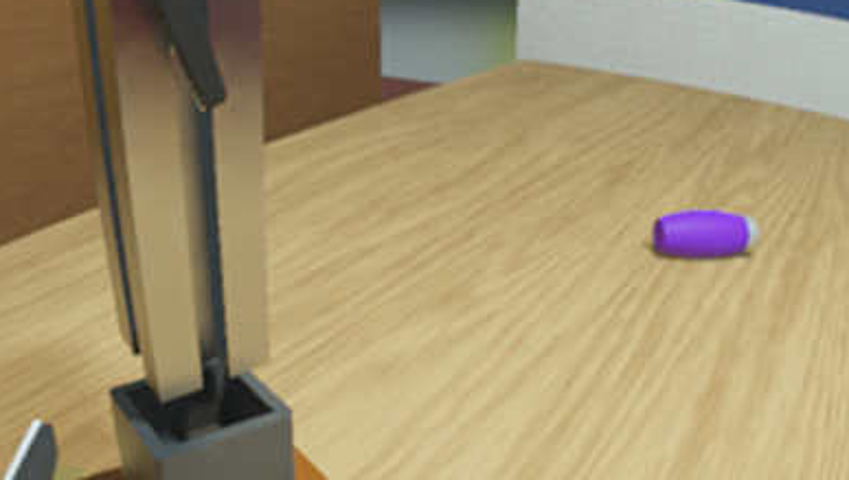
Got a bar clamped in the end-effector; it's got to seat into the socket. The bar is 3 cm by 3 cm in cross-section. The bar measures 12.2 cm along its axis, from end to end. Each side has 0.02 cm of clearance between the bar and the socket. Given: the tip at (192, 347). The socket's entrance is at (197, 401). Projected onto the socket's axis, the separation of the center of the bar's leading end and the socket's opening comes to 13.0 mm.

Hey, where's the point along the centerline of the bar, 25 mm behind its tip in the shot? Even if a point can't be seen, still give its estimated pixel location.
(184, 269)

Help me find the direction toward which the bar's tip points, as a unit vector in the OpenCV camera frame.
[0.00, 0.77, 0.64]

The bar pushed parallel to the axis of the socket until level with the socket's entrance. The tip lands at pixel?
(196, 389)

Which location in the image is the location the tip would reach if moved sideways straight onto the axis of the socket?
(192, 358)

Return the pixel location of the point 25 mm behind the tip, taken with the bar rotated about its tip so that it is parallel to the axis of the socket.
(183, 259)

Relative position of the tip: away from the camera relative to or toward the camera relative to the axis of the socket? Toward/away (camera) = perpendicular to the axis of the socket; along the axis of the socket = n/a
Away

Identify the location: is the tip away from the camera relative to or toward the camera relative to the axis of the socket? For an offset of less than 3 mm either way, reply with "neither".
Away

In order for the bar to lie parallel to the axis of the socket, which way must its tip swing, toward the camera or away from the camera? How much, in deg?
11.7° toward

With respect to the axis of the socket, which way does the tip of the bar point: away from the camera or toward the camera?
Away

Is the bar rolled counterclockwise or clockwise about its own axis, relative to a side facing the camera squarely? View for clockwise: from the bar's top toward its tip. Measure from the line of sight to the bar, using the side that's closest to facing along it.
Counterclockwise
